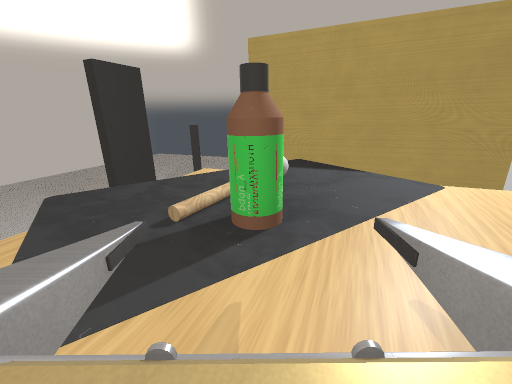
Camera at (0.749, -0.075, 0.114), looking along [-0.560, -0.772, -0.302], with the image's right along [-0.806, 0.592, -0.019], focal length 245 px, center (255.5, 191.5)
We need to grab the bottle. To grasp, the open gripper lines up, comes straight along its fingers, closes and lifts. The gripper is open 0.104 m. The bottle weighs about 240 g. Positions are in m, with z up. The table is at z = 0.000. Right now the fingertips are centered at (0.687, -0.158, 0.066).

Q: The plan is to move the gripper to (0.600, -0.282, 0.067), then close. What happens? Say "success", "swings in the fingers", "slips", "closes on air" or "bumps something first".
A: success

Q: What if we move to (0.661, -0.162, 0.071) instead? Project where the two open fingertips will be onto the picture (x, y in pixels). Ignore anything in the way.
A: (196, 202) and (394, 199)

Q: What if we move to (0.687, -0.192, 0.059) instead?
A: (134, 216) and (315, 214)

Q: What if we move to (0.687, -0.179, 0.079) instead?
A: (133, 188) and (337, 185)
